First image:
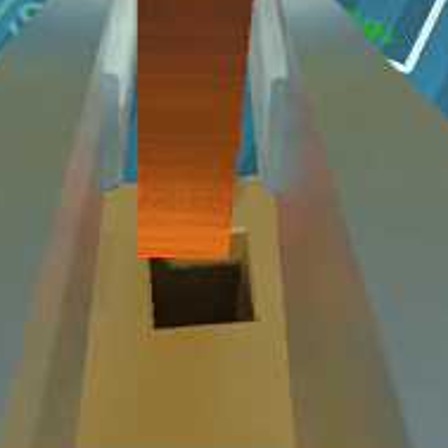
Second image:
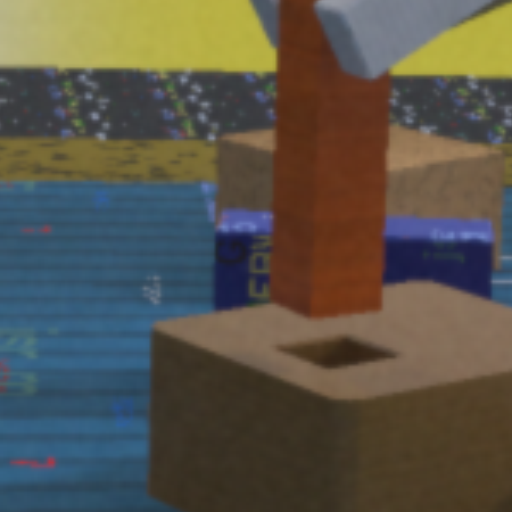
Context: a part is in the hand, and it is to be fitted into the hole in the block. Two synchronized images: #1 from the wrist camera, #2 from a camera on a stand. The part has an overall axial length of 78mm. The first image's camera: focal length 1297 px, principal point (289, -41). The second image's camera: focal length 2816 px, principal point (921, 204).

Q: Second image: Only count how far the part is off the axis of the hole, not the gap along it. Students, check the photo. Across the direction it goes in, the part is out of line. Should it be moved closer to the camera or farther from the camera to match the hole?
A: Farther

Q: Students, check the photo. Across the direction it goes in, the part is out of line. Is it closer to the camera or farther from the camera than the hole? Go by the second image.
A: Closer

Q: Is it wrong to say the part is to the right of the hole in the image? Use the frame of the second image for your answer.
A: Yes

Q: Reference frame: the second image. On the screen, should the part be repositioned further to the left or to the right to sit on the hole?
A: It should be repositioned further to the right.
